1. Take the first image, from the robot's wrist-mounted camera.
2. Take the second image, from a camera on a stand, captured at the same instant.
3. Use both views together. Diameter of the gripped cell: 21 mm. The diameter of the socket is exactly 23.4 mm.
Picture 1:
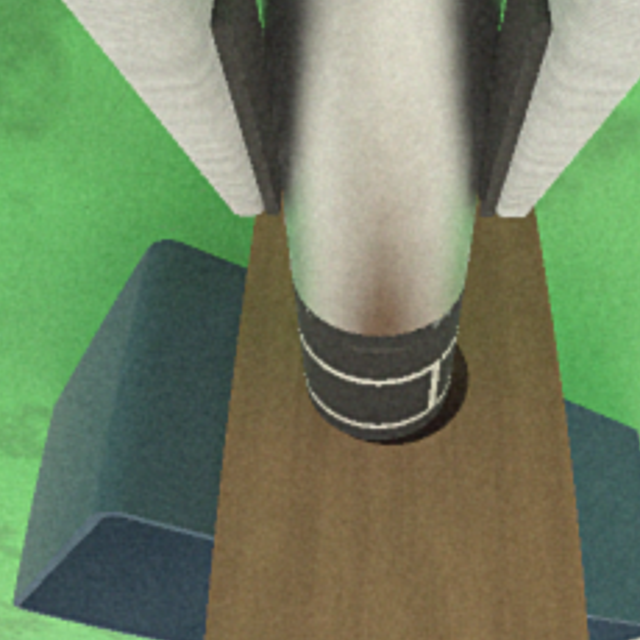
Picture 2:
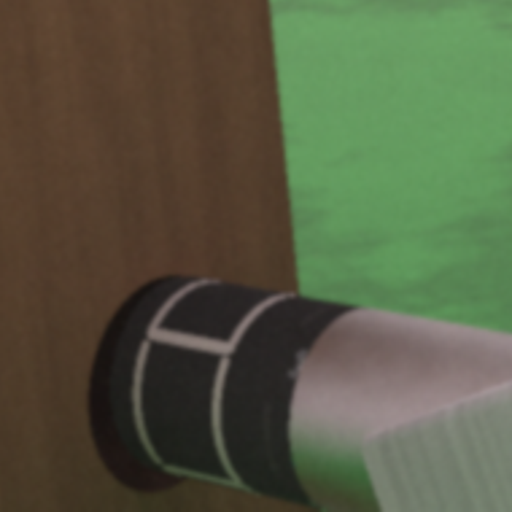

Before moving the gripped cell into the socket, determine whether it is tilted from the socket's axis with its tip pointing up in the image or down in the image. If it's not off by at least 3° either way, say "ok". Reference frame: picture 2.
ok

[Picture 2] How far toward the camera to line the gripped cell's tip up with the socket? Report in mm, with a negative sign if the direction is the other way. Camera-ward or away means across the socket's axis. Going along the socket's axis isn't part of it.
+1.2

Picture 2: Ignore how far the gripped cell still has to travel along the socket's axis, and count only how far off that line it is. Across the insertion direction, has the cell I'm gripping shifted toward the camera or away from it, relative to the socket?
It has shifted away from the camera.
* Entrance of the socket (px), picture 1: (389, 374)
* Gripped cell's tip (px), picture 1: (377, 377)
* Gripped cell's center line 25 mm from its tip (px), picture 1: (379, 267)
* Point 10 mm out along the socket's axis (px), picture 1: (391, 335)
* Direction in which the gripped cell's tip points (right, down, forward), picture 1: [0.01, 0.55, 0.83]
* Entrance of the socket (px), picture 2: (164, 383)
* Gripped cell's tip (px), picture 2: (175, 372)
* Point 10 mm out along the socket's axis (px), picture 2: (232, 398)
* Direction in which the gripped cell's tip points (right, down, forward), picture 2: [-0.74, -0.03, 0.67]
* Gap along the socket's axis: 0.2 mm
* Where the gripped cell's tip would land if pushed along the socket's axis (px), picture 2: (174, 372)
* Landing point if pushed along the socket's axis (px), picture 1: (377, 378)
